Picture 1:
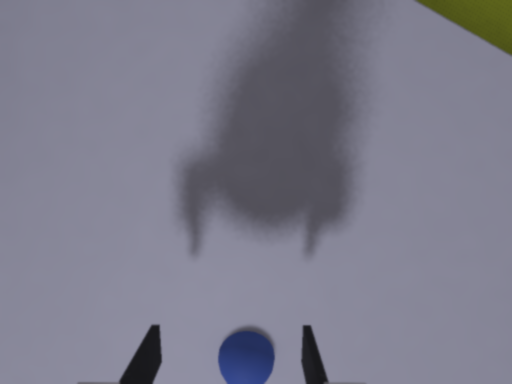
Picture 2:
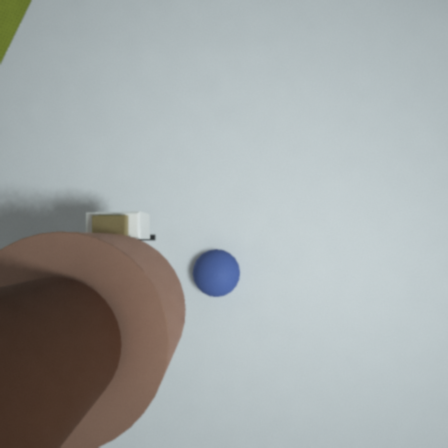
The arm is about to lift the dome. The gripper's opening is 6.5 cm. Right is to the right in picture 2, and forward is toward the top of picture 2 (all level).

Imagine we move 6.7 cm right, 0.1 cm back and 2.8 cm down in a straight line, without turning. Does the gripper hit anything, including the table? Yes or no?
No
